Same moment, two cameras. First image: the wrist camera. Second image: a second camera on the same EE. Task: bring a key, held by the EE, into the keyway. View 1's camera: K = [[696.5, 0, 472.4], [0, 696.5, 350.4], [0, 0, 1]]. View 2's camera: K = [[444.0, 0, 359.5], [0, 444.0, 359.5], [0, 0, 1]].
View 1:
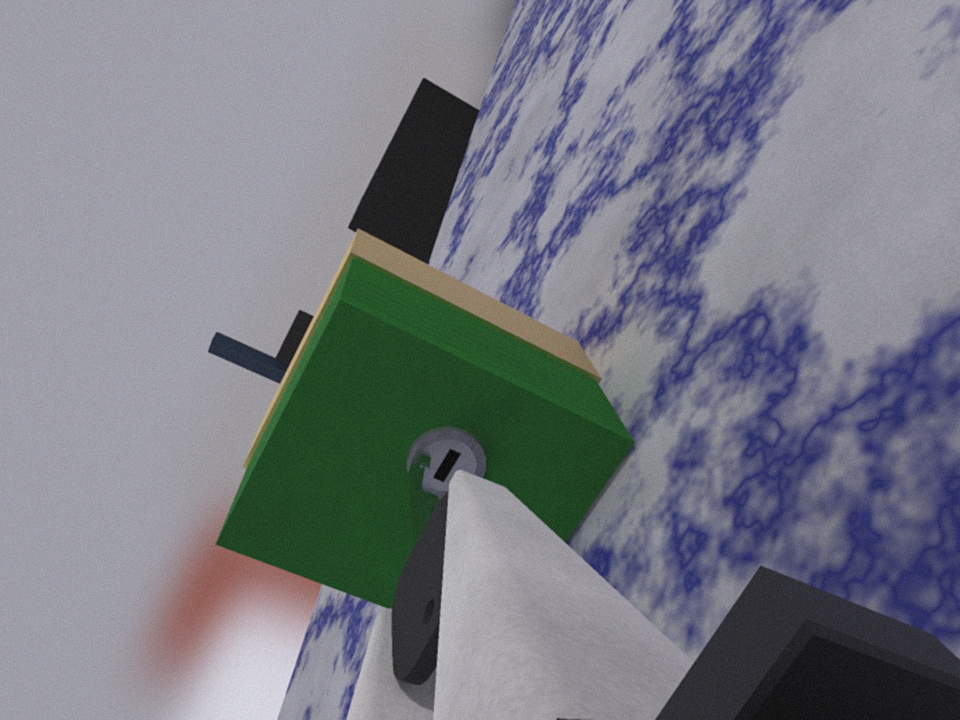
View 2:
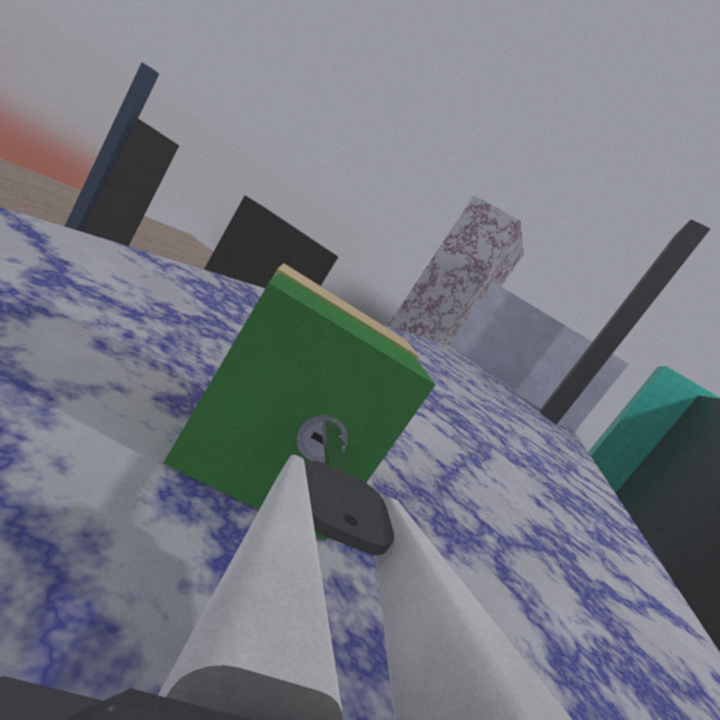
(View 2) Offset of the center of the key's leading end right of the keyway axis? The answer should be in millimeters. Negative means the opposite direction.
3.7
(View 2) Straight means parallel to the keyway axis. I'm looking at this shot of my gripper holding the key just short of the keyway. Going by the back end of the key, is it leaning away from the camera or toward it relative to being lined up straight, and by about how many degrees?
Away from the camera, 2°
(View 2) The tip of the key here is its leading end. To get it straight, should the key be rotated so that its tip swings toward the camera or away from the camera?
Away from the camera
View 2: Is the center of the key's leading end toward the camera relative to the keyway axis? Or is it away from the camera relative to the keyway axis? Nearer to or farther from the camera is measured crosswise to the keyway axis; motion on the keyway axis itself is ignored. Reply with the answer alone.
toward
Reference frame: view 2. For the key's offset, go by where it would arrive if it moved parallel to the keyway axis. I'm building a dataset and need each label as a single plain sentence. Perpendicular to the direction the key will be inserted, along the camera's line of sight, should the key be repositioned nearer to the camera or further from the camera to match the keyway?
It should be repositioned further from the camera.
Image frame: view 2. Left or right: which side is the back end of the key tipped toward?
Right
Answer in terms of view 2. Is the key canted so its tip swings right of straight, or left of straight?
Left
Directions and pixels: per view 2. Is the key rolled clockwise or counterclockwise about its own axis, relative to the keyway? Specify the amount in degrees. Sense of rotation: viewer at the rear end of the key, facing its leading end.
counterclockwise, 2°
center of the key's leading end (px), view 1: (419, 454)
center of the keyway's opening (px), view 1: (446, 465)
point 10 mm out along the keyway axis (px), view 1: (449, 489)
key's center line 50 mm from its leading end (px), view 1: (436, 596)
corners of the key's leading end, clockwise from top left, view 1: (417, 449), (425, 452), (421, 460), (412, 457)
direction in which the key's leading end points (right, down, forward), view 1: [-0.13, -0.32, 0.94]
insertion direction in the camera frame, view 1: [-0.09, -0.36, 0.93]
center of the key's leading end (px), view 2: (332, 424)
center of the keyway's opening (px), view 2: (322, 439)
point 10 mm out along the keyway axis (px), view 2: (322, 452)
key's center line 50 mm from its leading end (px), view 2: (345, 513)
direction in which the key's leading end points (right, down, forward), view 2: [-0.13, -0.32, 0.94]
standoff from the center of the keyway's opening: 0.2 mm
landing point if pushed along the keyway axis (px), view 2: (332, 424)
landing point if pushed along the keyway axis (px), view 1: (419, 454)
